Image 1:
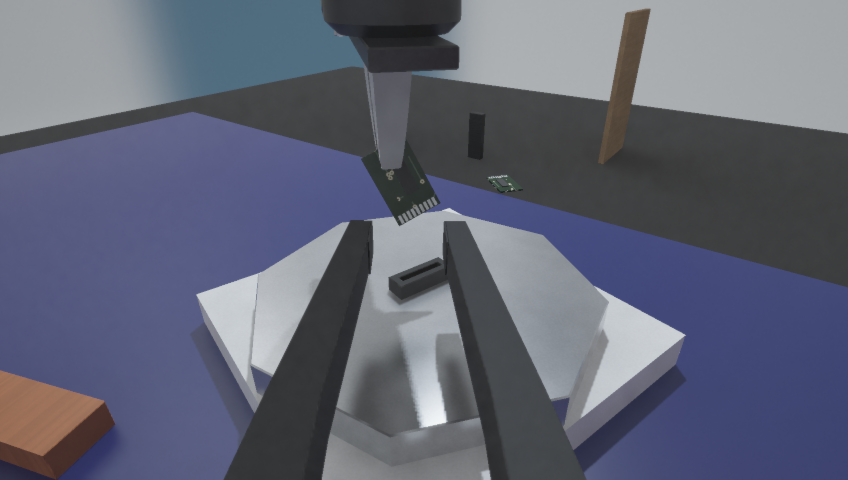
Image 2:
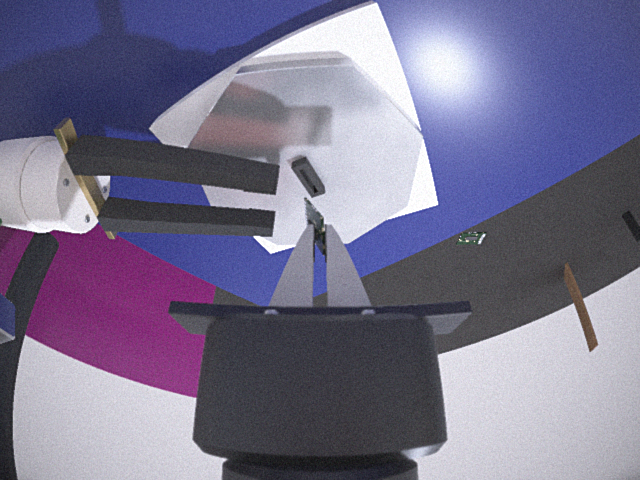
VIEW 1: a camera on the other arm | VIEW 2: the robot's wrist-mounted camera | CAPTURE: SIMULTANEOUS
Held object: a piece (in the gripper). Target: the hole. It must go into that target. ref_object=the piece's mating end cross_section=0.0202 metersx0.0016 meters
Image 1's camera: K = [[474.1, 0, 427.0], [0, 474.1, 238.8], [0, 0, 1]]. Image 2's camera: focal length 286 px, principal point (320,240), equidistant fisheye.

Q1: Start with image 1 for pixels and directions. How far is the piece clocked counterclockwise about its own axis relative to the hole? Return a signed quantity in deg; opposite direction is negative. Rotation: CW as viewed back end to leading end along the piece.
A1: -25

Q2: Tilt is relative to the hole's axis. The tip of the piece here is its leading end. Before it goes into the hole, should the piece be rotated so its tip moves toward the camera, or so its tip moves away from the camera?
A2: It should be rotated so its tip moves away from the camera.

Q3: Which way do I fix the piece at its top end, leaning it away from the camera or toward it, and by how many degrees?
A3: Toward the camera, 14°

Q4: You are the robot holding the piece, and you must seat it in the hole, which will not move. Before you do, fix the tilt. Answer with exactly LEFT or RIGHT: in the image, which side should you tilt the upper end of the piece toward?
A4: RIGHT

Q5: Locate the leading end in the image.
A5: (419,214)

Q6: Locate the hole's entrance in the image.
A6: (420,270)

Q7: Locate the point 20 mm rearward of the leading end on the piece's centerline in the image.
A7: (396,173)

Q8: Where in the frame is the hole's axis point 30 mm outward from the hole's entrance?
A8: (420,211)

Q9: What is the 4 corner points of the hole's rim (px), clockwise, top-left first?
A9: (399,277), (437,261), (441,264), (403,280)

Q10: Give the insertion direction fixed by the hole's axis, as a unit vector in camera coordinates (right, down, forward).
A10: [0.00, 0.87, 0.49]

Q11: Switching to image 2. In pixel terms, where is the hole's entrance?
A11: (308,181)

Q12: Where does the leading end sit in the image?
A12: (306,214)

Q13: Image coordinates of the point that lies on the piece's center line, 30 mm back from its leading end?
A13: (322,235)

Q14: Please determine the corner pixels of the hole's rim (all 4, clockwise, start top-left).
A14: (298,170), (303,168), (318,192), (314,193)

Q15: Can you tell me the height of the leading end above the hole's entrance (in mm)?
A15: 28.9 mm

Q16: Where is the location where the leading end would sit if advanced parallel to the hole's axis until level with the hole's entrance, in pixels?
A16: (307,181)

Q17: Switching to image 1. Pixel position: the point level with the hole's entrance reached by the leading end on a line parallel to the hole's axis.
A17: (420,271)
